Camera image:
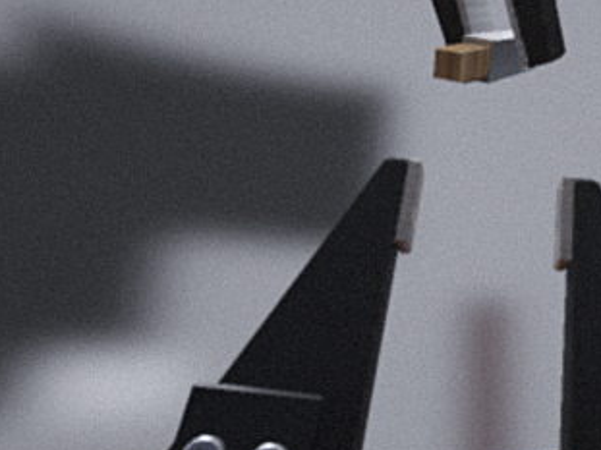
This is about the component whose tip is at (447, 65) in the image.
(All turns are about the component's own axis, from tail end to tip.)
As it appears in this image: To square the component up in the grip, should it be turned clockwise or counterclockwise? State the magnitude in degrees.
23 degrees counterclockwise
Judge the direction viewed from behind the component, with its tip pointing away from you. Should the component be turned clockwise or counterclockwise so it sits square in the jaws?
clockwise
